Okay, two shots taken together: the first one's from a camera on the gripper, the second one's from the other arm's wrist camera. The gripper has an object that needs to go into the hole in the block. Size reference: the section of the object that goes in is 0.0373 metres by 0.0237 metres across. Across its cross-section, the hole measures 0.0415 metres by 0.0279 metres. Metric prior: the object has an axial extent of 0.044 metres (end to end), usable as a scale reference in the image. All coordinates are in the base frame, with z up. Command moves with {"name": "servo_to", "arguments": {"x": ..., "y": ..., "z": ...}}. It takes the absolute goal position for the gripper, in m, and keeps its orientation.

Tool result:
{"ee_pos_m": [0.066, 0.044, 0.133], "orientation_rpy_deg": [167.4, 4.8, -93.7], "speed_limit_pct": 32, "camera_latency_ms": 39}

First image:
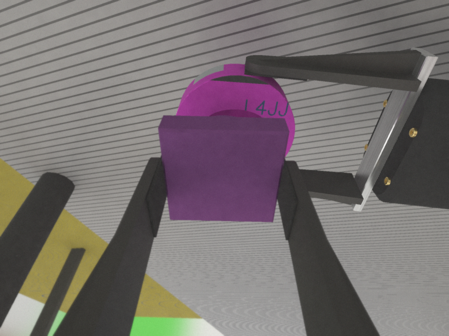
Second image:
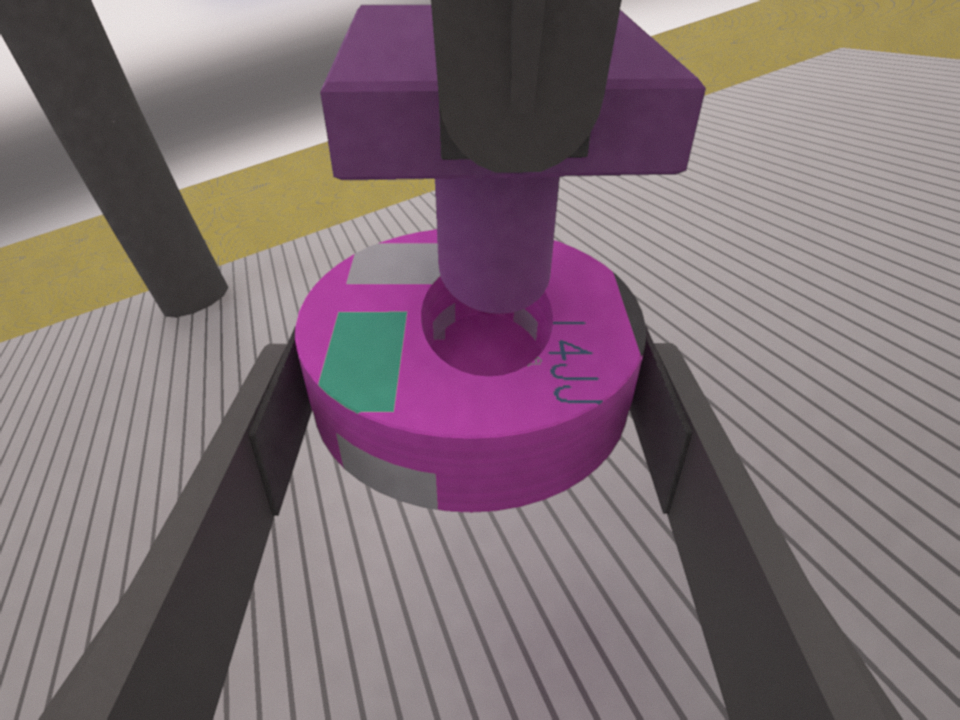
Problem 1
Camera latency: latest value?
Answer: 39 ms

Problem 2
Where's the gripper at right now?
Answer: [0.066, 0.044, 0.133]
